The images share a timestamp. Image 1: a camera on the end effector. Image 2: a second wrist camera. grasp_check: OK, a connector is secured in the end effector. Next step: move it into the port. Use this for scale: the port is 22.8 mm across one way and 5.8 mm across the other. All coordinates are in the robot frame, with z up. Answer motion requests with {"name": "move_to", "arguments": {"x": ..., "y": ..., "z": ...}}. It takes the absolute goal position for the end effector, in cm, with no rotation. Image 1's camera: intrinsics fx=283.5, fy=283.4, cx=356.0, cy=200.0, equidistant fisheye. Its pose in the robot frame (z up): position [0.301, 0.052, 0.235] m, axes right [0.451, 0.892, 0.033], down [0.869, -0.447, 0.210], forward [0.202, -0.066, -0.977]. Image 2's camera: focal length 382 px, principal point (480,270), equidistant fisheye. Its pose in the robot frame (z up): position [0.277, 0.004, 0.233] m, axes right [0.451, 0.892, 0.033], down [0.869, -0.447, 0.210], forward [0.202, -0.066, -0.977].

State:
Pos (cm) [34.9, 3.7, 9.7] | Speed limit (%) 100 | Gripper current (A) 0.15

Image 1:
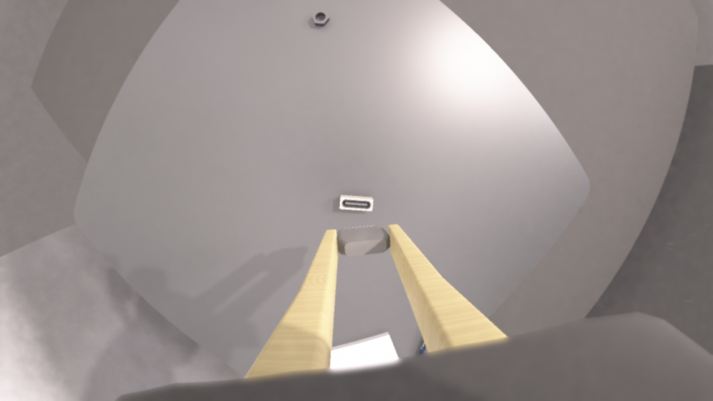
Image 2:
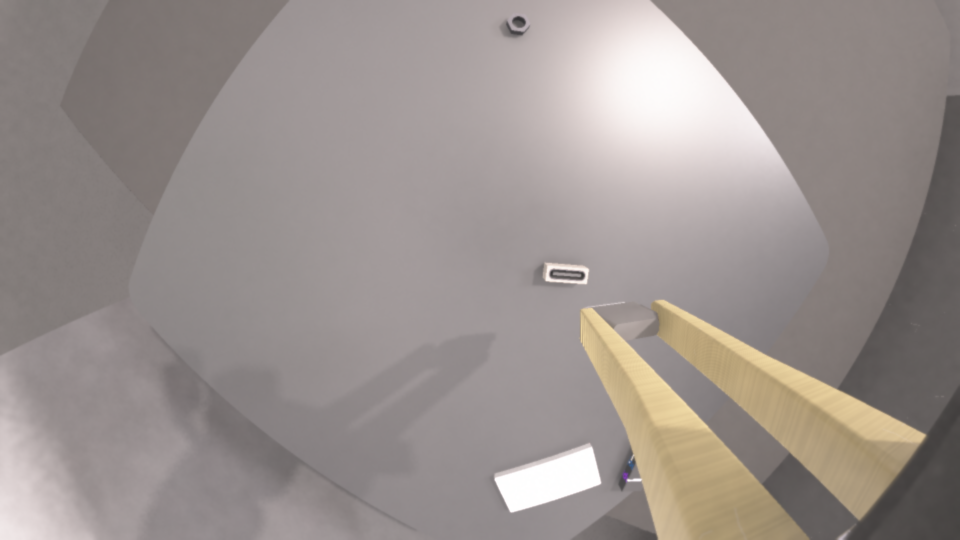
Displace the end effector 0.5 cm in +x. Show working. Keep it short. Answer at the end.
Now at [34.9, 3.7, 9.7]
Move by [0.5, 0.0, 0.0]
x: 34.9 + 0.5 = 35.4
y: 3.7 + 0.0 = 3.7
z: 9.7 + 0.0 = 9.7
So: {"name": "move_to", "arguments": {"x": 35.4, "y": 3.7, "z": 9.7}}
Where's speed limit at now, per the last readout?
100%
